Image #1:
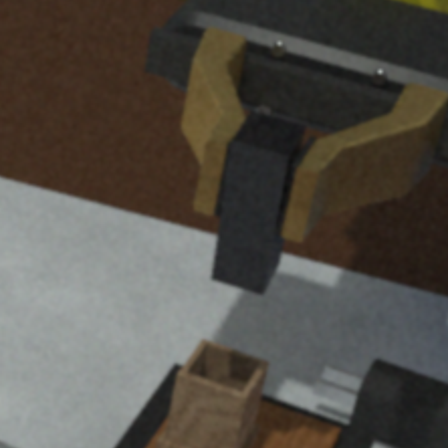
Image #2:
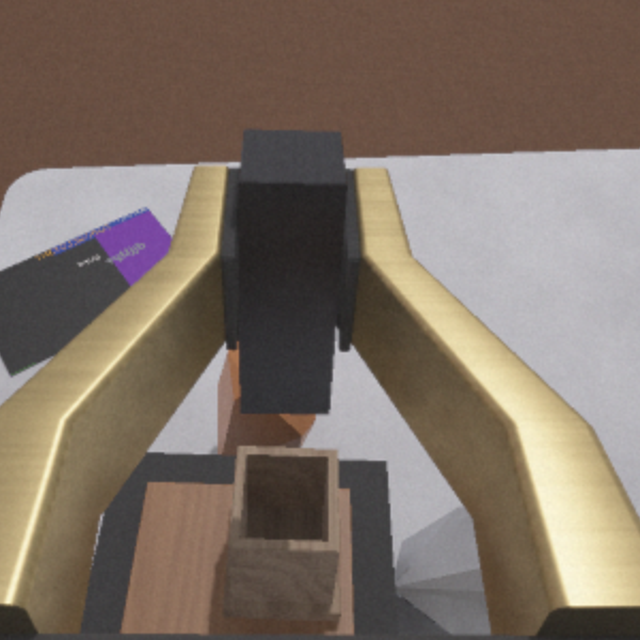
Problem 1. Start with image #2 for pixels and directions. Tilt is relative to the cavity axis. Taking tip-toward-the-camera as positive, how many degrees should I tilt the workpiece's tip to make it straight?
-9 degrees
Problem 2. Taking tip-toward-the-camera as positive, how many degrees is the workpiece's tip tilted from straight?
9 degrees
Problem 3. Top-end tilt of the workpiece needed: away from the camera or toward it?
The top end needs tilting 9° toward the camera.
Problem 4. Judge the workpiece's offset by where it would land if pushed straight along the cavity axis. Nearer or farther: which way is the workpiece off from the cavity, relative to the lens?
Farther
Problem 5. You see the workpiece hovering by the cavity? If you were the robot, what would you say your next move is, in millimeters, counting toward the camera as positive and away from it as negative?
+4 mm
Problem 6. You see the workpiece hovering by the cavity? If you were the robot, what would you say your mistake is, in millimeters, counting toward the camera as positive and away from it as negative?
-4 mm
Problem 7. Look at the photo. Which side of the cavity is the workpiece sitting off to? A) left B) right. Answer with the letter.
A
